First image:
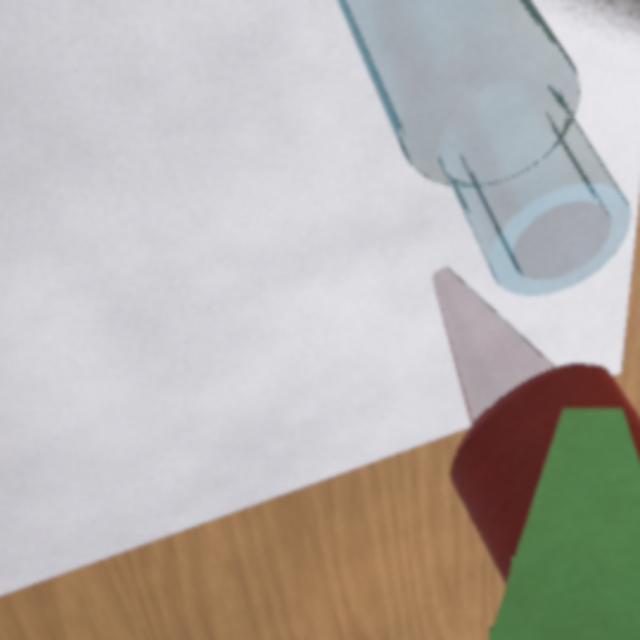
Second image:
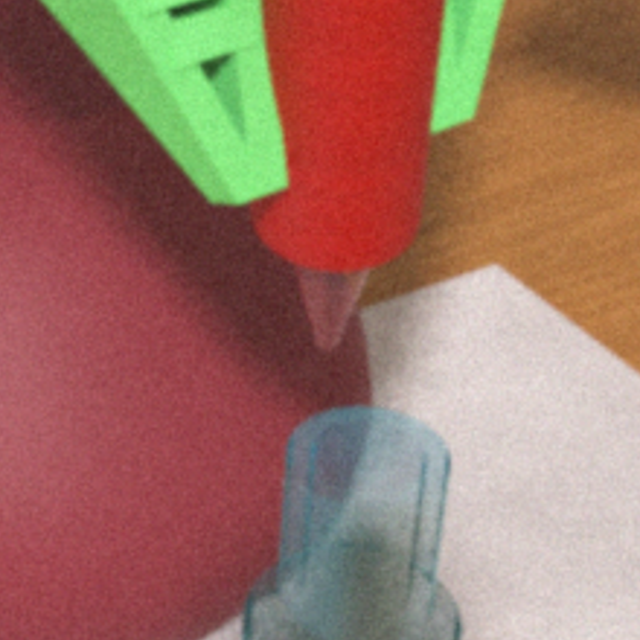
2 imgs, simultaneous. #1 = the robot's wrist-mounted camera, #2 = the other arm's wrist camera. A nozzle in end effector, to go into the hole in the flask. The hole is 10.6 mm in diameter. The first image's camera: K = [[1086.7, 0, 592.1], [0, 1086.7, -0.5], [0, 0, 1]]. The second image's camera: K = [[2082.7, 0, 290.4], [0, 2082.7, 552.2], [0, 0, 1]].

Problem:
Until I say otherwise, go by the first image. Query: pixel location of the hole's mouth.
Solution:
[562, 241]
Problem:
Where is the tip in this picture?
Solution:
[441, 274]
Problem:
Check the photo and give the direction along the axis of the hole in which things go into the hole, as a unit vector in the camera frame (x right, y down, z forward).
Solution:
[-0.41, -0.55, 0.73]
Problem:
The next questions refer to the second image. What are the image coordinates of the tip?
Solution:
[326, 343]
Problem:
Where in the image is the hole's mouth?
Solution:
[368, 455]
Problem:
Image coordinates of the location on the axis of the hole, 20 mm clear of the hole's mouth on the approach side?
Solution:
[387, 268]
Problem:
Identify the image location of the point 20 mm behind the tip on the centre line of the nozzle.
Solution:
[338, 182]
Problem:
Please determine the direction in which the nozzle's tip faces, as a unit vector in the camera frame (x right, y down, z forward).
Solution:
[-0.04, 0.62, 0.78]
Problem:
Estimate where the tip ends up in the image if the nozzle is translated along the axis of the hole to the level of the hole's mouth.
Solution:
[324, 368]
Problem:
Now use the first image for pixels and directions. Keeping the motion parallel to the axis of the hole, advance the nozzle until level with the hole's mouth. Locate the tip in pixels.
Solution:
[431, 250]
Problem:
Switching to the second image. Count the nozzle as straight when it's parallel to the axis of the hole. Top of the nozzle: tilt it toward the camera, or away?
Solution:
Away
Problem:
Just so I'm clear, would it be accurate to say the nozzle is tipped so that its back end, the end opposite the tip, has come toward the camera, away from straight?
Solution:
Yes
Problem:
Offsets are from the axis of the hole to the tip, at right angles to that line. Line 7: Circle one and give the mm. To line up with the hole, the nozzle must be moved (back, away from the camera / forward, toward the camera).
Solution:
Forward, toward the camera, 13.0 mm
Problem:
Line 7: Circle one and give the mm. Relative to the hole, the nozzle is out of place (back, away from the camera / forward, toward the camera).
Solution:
Back, away from the camera, 13.0 mm
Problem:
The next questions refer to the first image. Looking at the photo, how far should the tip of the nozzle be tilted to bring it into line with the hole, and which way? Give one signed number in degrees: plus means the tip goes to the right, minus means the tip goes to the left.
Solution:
6°
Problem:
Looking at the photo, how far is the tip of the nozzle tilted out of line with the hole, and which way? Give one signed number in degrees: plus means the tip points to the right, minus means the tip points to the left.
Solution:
-6°
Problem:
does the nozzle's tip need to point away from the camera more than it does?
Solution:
yes
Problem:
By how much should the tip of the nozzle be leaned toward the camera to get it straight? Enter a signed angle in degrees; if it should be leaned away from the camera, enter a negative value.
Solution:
-9°
